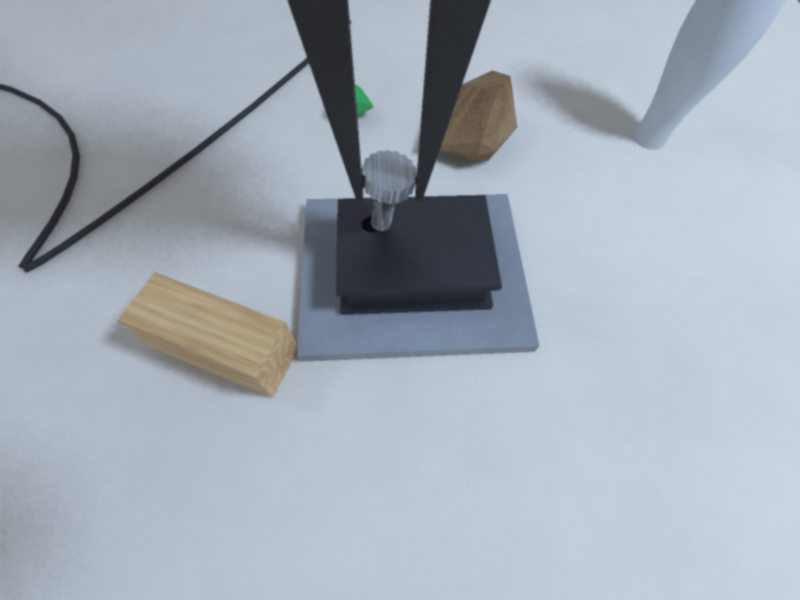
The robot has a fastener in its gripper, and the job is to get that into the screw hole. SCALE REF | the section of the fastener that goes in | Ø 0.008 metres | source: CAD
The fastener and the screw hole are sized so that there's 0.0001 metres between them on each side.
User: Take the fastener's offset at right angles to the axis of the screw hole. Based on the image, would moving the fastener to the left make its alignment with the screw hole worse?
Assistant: No

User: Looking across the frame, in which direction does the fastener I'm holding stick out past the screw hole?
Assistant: To the right.

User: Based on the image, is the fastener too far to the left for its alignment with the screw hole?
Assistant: No

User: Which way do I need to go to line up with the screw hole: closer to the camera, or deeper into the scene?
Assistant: Deeper into the scene.

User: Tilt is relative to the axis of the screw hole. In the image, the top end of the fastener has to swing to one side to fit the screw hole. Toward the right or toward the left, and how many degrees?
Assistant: Toward the left, 7°
